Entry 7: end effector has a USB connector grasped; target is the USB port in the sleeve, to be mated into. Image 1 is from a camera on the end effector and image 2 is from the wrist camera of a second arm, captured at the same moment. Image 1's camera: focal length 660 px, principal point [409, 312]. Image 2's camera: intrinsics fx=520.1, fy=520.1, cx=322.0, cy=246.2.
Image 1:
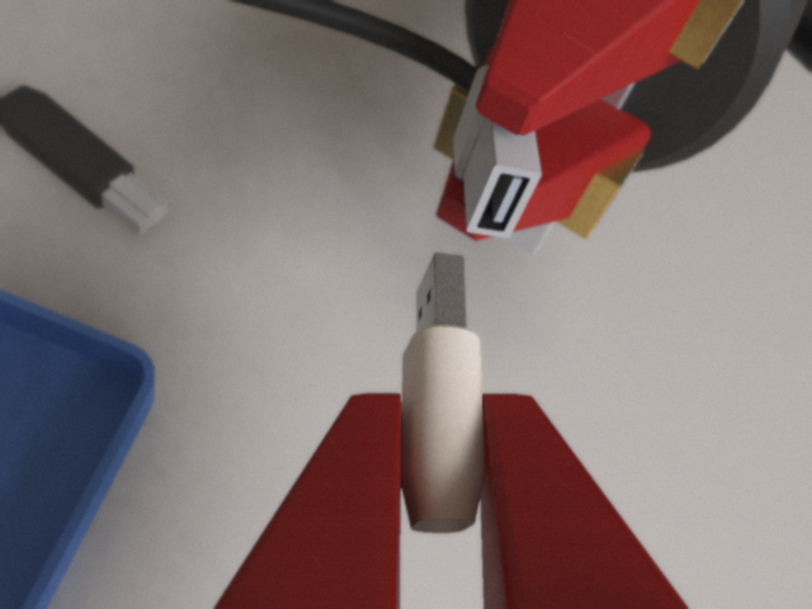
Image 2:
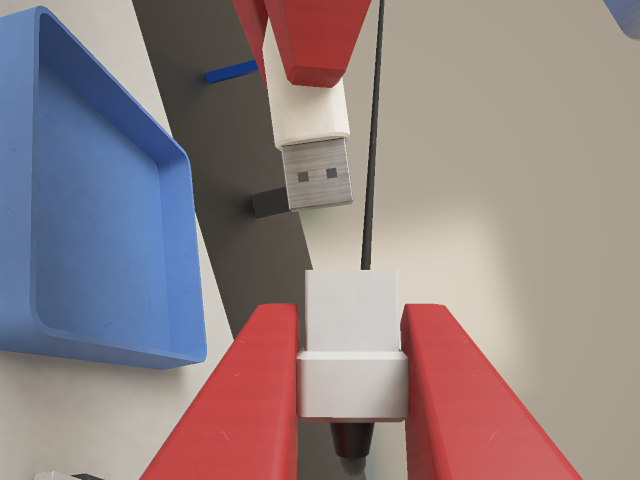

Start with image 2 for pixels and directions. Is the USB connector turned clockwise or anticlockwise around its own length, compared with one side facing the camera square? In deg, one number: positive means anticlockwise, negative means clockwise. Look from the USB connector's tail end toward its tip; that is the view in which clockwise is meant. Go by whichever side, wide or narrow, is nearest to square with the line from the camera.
0

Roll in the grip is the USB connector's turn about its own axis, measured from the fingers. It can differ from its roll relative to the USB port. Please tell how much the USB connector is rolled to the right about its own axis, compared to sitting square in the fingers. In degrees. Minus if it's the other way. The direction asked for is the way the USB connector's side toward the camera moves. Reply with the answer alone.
-13

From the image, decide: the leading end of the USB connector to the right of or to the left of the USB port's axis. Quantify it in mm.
left, 5 mm

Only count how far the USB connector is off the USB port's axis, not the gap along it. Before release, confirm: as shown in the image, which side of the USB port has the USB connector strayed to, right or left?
Left

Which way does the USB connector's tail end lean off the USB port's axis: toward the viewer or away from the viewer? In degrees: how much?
toward, 2°

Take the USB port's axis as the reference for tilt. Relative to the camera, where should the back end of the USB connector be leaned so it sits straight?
Away from the camera

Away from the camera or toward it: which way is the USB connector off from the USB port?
away

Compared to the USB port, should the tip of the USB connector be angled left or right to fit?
Left.

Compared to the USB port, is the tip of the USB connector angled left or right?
Right.
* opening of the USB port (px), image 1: [502, 203]
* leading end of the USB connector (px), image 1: [439, 274]
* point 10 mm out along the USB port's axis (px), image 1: [507, 251]
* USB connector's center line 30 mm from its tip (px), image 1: [441, 470]
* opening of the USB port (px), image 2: [351, 270]
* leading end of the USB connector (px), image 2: [321, 207]
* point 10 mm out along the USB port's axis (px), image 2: [350, 211]
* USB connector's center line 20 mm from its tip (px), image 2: [307, 102]
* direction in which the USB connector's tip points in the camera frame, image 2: [0.13, 0.99, -0.04]
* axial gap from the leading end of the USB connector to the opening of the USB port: 12 mm
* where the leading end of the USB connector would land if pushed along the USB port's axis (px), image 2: [321, 271]
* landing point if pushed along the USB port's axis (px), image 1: [437, 216]
